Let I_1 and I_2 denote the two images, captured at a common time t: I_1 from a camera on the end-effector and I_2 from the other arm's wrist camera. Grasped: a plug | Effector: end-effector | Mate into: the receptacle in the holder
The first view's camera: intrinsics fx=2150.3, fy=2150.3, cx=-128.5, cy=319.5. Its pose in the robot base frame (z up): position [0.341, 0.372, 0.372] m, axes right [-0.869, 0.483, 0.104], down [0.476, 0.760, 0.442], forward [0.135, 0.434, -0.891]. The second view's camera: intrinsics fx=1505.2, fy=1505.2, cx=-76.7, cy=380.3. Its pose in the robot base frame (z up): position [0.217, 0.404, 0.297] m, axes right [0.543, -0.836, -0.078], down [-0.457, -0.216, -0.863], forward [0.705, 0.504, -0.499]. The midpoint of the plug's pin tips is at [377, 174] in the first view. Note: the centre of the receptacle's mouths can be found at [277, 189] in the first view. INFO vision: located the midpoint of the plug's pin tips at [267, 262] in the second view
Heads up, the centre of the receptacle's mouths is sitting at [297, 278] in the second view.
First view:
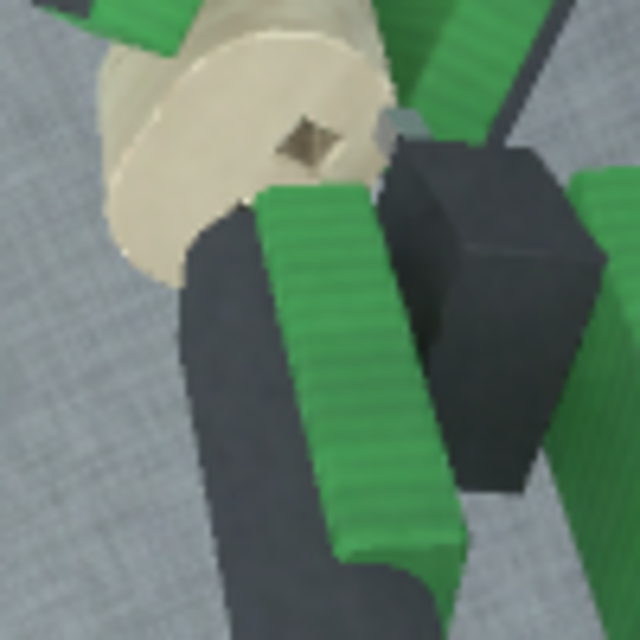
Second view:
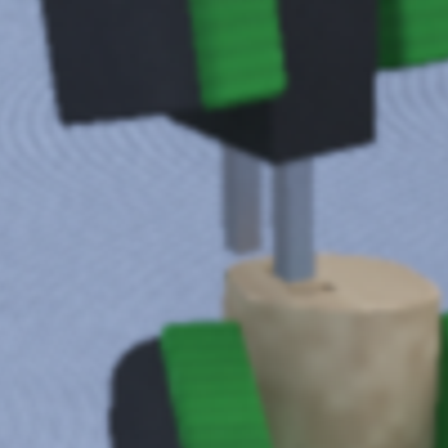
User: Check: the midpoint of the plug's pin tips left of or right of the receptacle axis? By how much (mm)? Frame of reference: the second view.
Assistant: left, 2.5 mm
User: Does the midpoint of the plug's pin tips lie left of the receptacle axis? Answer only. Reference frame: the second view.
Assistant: yes
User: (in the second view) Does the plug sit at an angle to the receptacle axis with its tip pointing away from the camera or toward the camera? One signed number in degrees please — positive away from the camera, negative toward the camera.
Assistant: 9
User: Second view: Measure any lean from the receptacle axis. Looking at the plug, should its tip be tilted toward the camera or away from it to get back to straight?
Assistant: toward
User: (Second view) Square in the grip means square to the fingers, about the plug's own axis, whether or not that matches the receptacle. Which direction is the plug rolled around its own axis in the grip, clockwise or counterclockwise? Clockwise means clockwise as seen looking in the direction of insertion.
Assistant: clockwise
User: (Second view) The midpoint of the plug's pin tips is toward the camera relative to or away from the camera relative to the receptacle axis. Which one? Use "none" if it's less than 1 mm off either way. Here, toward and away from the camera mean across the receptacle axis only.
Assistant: toward
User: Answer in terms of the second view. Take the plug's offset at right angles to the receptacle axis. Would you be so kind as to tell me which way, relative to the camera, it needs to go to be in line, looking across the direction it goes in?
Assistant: Away from the camera
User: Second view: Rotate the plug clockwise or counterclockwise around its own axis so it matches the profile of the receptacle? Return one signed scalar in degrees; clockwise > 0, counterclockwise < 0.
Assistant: 18
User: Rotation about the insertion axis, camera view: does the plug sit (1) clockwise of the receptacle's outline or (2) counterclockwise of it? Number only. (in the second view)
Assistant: 2
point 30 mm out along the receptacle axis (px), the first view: [328, 479]
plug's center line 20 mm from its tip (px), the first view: [470, 332]
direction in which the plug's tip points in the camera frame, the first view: [-0.08, -0.53, 0.84]
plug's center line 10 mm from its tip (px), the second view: [265, 146]
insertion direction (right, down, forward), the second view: [0.04, 0.96, 0.26]
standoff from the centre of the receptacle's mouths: 2.6 mm
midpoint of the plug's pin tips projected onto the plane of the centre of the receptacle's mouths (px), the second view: [267, 293]
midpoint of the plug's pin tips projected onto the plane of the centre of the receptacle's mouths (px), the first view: [372, 153]
